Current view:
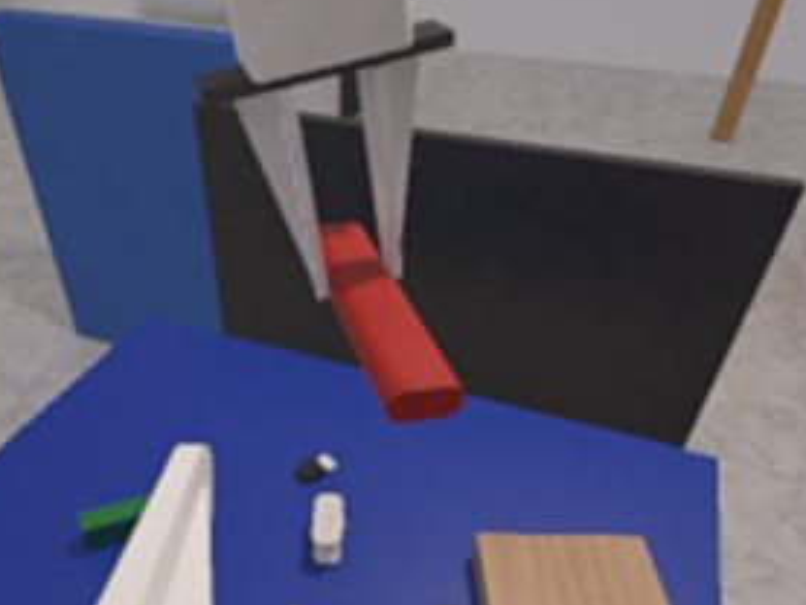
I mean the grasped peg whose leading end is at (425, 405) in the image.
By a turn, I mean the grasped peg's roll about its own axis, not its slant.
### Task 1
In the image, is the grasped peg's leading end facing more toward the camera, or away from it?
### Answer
Toward
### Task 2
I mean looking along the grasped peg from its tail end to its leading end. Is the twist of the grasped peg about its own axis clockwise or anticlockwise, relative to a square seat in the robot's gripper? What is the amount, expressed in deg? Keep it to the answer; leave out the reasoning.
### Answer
13 deg anticlockwise
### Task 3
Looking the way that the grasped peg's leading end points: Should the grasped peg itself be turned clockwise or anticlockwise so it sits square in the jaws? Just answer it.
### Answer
Clockwise
